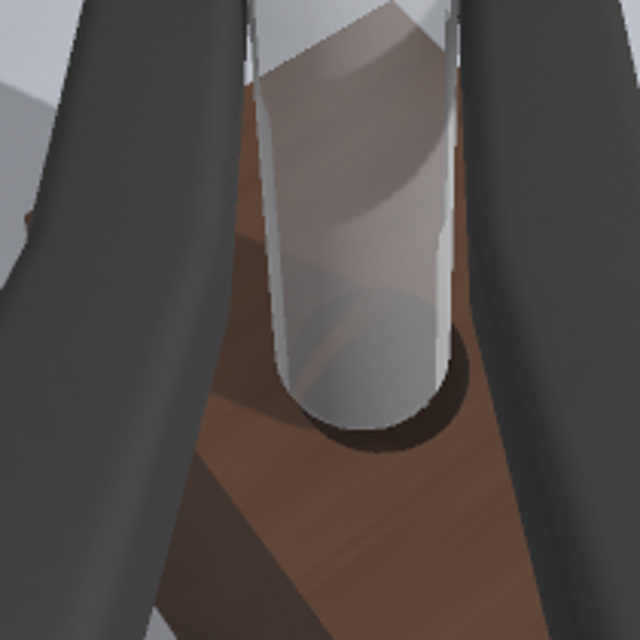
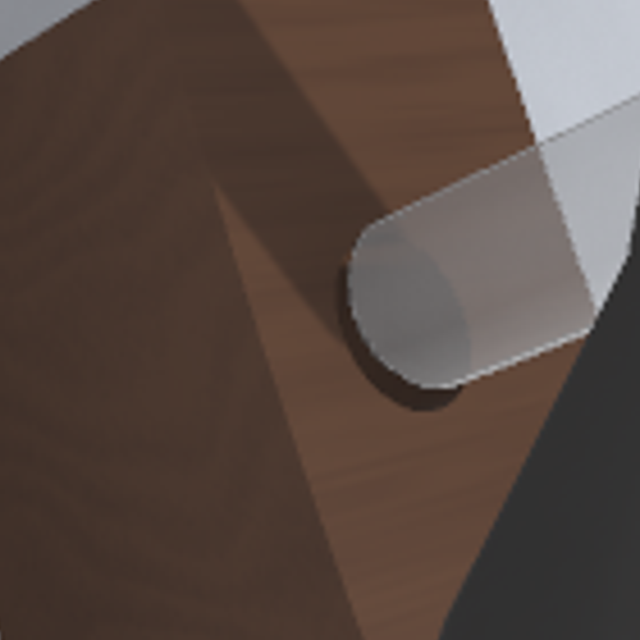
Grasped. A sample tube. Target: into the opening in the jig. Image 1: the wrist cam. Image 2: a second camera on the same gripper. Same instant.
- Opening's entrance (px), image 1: [379, 367]
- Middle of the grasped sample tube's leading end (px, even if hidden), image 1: [362, 353]
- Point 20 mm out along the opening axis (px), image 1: [383, 217]
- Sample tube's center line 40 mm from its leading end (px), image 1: [353, 30]
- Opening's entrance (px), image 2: [404, 322]
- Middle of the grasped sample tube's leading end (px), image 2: [409, 306]
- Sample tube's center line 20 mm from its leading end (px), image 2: [601, 221]
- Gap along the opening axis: 1.9 mm
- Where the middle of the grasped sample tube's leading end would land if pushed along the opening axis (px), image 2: [392, 313]
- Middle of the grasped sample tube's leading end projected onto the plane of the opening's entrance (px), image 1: [362, 367]

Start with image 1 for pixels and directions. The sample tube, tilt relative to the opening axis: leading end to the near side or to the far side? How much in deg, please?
Far side, 1.4°

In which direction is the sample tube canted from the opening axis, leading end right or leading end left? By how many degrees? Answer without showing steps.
Right, 1.5°
